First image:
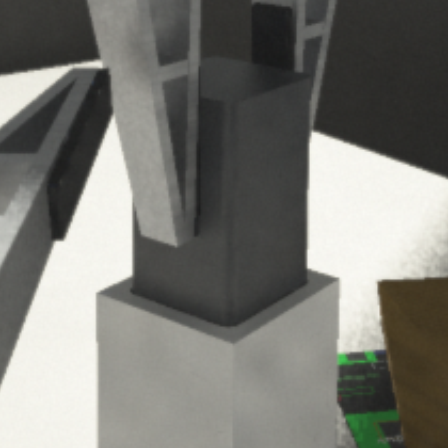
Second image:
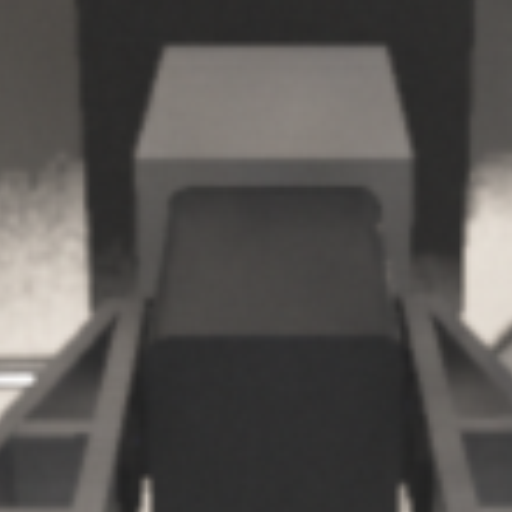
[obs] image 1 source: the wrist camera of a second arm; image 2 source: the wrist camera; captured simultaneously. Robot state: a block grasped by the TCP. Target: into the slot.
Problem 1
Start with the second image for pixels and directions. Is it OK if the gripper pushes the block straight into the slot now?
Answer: Yes. It's lined up and straight, so guide it straight in.
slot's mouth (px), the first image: [220, 285]
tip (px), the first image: [220, 283]
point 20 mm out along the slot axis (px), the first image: [221, 177]
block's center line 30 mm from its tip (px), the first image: [221, 121]
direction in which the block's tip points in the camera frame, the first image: [-0.02, 0.99, 0.14]
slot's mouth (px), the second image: [274, 285]
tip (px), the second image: [274, 286]
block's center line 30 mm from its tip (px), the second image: [274, 411]
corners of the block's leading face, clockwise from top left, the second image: [168, 190], [378, 189], [374, 378], [174, 379]
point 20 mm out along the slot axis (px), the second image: [273, 363]
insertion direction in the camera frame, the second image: [0.00, -0.31, 0.95]
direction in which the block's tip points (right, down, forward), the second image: [-0.01, -0.31, 0.95]
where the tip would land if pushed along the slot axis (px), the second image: [274, 285]
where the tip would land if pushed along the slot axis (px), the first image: [220, 285]

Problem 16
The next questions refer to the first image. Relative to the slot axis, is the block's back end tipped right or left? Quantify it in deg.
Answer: 0°
